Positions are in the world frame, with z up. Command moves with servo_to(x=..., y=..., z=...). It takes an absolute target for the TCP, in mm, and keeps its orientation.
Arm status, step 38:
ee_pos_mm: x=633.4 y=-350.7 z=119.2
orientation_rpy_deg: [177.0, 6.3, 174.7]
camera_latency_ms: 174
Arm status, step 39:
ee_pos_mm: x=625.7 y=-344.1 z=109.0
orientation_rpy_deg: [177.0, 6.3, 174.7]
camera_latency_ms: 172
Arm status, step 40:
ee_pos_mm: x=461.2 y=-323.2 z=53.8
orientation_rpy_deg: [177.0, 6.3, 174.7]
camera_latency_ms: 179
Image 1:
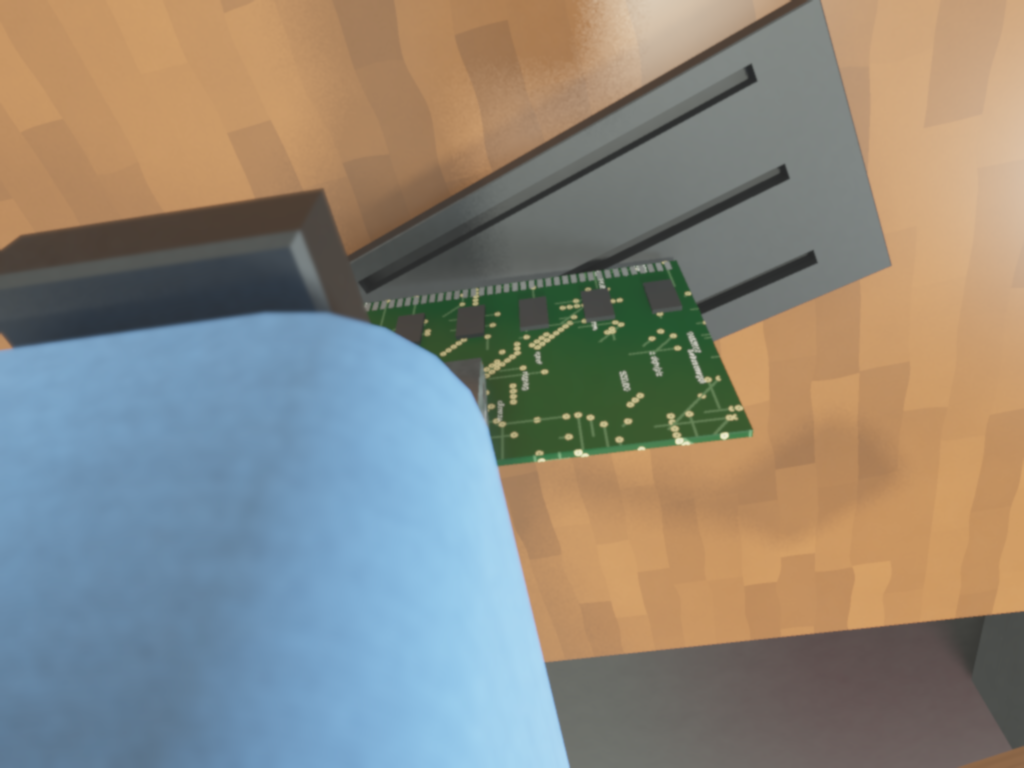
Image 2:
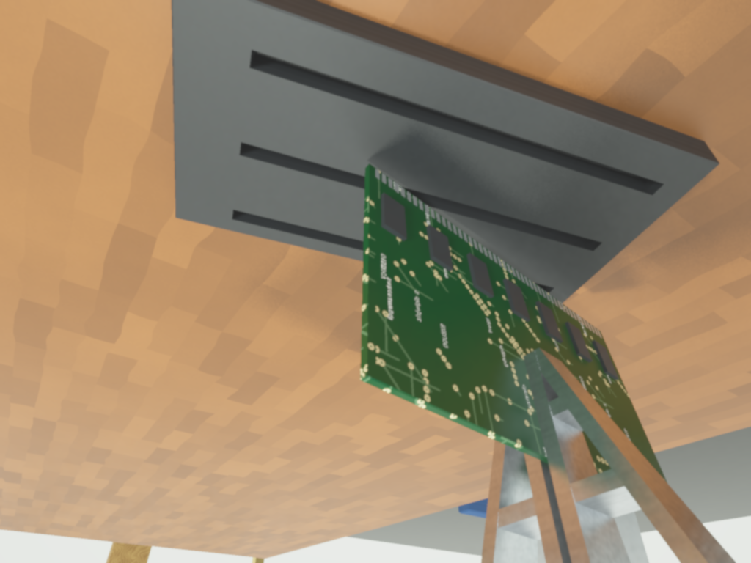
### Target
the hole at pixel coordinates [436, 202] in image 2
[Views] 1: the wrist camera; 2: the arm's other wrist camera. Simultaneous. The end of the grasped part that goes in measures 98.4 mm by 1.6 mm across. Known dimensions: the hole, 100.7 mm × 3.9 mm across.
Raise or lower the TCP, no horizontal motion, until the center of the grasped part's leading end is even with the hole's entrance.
servo_to(x=461.2, y=-323.2, z=48.7)
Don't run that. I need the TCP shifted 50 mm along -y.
servo_to(x=461.2, y=-373.2, z=53.8)
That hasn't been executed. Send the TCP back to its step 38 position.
servo_to(x=633.4, y=-350.7, z=119.2)
